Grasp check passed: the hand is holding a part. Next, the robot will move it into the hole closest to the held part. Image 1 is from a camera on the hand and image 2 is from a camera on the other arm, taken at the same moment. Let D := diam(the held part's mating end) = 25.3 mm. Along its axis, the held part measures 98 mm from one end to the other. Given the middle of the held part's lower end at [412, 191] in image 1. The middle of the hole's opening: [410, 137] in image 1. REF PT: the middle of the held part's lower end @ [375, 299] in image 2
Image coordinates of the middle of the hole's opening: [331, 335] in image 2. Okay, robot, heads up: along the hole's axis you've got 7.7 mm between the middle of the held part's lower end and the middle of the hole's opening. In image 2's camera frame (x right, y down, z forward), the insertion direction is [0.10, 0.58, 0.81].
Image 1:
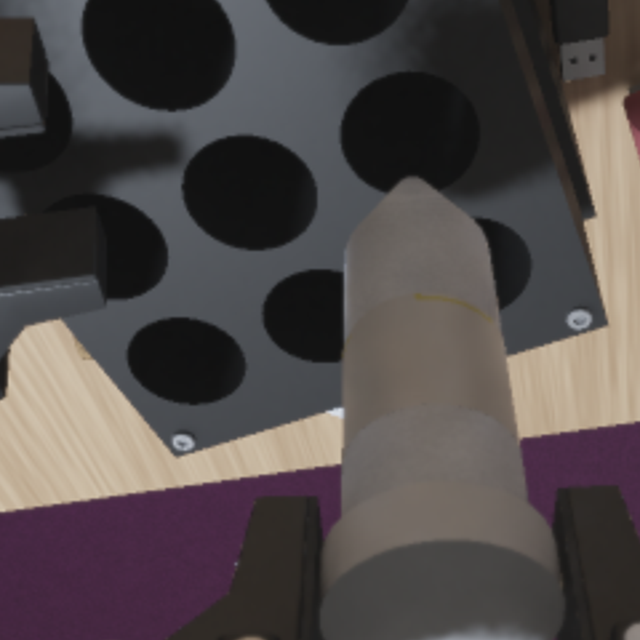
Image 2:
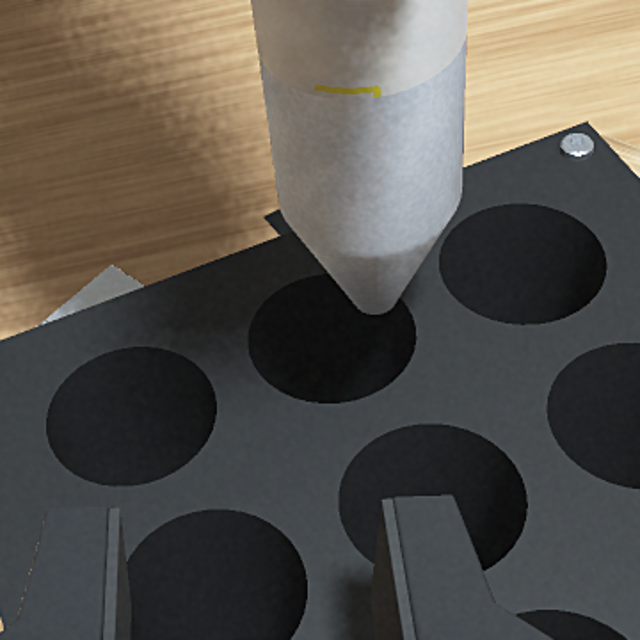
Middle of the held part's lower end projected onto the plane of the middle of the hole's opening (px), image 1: [411, 169]

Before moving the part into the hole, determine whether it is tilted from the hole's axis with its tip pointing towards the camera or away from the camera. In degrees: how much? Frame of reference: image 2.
Towards, 1°

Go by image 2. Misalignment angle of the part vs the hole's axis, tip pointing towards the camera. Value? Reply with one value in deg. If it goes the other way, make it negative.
+1
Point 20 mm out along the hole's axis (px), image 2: [325, 247]
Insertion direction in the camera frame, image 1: [-0.04, -0.71, 0.70]

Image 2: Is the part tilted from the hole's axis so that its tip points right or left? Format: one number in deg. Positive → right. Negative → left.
+1
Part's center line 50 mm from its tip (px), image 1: [424, 364]
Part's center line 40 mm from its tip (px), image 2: [363, 87]
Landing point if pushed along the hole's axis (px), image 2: [375, 331]

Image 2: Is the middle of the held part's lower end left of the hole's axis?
No

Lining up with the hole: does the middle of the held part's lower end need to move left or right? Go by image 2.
Left
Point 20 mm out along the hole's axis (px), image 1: [413, 196]

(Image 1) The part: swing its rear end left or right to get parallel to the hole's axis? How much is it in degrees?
Left, 1°
